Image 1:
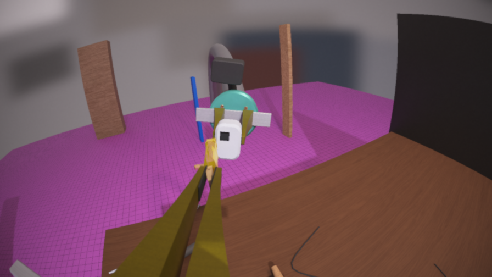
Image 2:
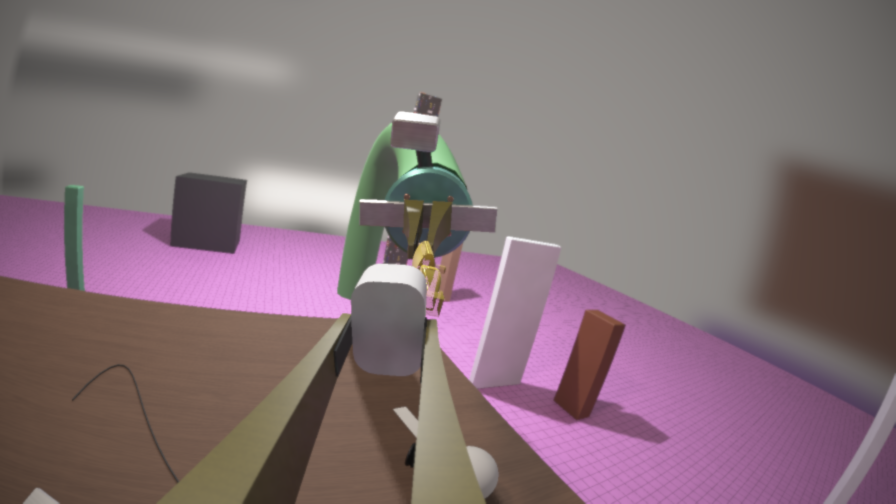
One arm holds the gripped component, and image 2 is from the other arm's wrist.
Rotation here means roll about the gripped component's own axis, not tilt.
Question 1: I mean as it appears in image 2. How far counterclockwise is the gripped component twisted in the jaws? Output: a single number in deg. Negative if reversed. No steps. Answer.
-12
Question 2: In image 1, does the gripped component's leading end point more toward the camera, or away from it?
away
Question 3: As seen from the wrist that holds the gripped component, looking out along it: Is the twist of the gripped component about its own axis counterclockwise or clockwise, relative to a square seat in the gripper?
counterclockwise
